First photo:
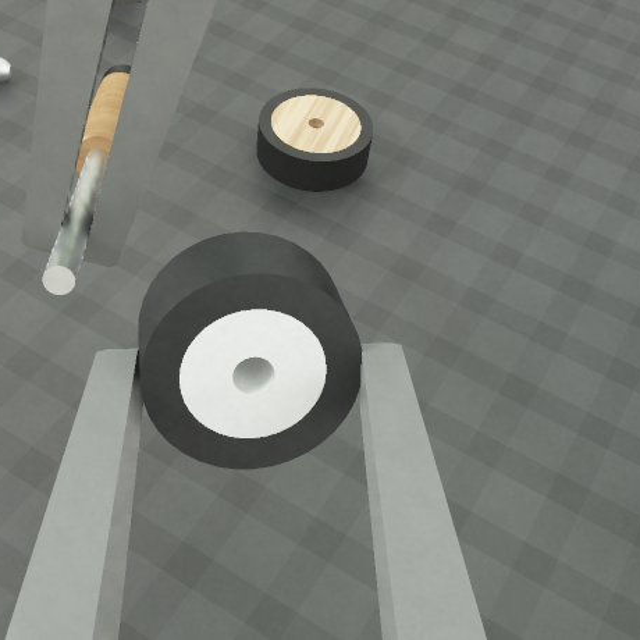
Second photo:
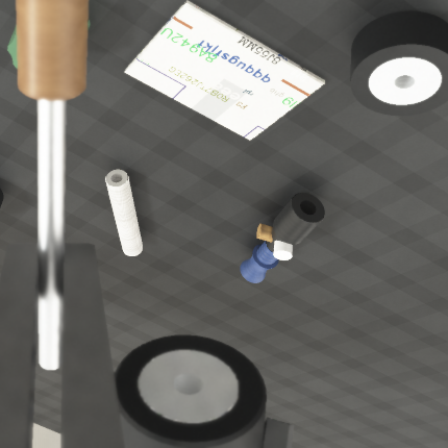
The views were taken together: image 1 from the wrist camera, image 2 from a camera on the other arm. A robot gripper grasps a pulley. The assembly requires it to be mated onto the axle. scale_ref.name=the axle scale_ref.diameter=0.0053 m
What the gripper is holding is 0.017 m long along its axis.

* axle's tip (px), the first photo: (58, 280)
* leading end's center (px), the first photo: (241, 324)
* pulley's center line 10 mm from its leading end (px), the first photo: (248, 353)
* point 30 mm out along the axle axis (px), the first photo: (28, 371)
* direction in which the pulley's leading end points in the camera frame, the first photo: [-0.16, -0.40, 0.90]
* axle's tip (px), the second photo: (51, 361)
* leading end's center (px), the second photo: (188, 383)
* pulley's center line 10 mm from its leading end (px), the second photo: (187, 416)
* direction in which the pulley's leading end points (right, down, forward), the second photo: [-0.06, -0.88, -0.47]
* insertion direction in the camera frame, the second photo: [0.02, -0.87, -0.49]
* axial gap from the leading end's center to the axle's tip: 4.3 mm
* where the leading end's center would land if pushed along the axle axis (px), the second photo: (190, 369)
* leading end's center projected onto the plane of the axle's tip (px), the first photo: (240, 313)
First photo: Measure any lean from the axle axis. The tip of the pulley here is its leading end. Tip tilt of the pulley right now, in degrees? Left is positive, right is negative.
+5°
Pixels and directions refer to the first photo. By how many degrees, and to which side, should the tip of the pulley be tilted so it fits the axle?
5° to the right
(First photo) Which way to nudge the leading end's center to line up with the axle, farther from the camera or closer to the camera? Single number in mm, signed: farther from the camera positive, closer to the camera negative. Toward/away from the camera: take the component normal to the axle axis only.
-2.2
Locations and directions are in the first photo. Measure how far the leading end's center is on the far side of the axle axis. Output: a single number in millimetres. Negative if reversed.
2.2
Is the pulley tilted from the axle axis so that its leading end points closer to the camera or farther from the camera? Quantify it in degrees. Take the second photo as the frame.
1 degree farther
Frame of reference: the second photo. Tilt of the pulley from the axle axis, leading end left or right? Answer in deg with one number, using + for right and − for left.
-5
